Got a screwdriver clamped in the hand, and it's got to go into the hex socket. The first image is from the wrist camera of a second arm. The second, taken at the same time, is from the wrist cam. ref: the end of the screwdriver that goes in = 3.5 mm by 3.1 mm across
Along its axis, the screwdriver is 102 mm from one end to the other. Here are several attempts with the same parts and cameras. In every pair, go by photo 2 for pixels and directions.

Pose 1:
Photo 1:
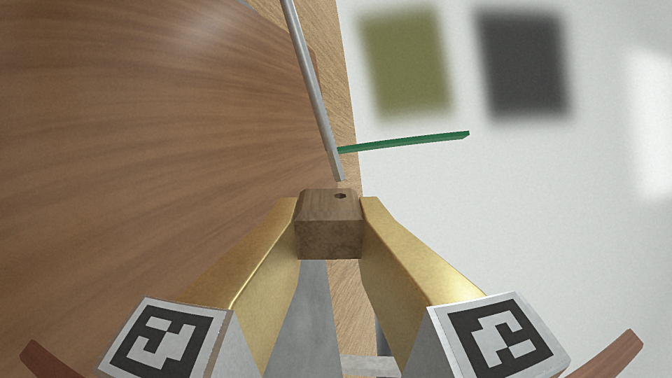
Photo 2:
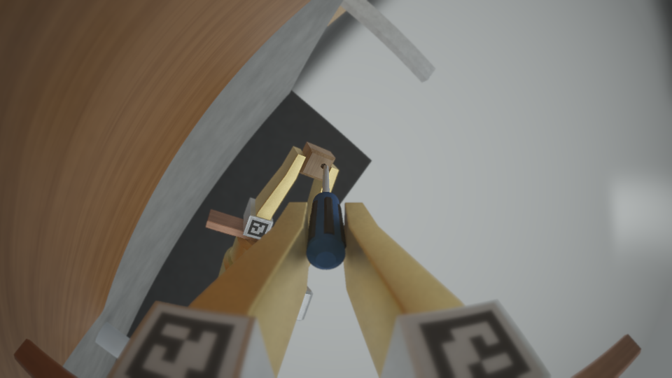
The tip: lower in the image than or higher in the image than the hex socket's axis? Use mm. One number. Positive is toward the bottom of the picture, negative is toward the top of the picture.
-1.0
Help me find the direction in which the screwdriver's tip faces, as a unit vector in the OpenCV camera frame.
[-0.04, -0.33, 0.94]

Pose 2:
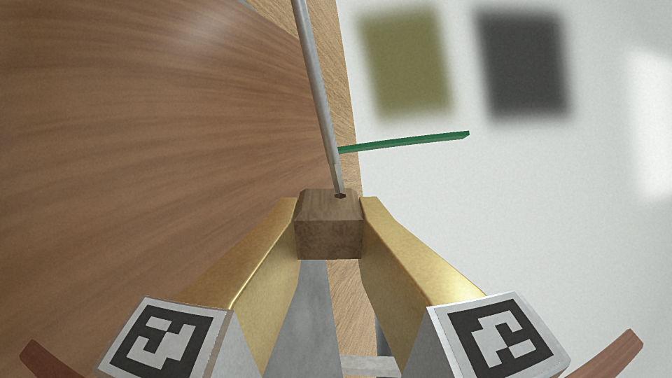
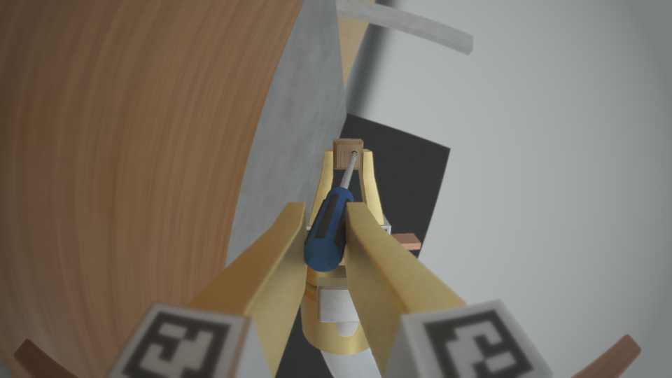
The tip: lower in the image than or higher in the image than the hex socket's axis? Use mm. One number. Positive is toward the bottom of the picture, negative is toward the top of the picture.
0.1
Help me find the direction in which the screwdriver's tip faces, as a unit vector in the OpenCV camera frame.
[0.16, -0.42, 0.89]

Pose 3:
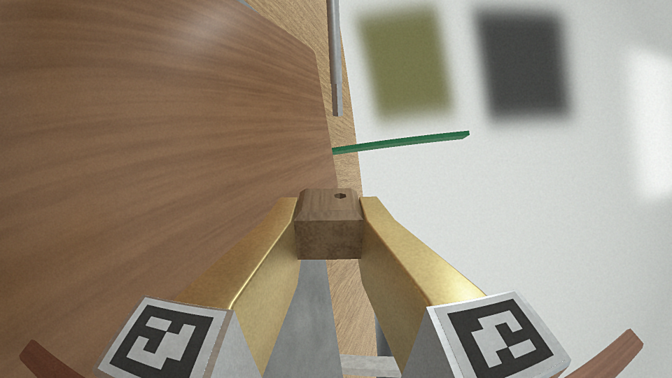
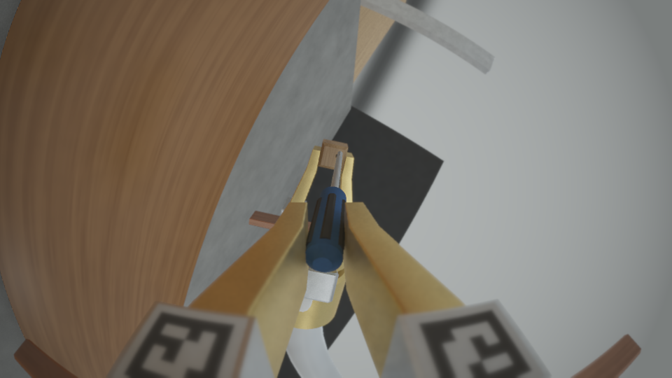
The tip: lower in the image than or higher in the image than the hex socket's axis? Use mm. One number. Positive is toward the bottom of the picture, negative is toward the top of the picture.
-7.7
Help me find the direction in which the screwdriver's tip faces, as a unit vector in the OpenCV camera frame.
[0.06, -0.43, 0.90]
